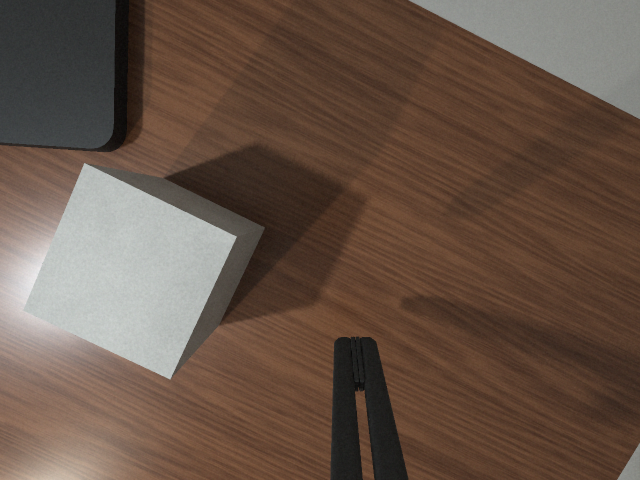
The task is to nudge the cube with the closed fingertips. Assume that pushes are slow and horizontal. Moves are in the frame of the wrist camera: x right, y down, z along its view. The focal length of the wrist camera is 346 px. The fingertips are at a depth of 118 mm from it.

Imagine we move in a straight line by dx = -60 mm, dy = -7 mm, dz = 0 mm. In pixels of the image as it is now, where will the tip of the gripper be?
(177, 320)

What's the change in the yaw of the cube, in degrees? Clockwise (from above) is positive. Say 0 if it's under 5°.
22
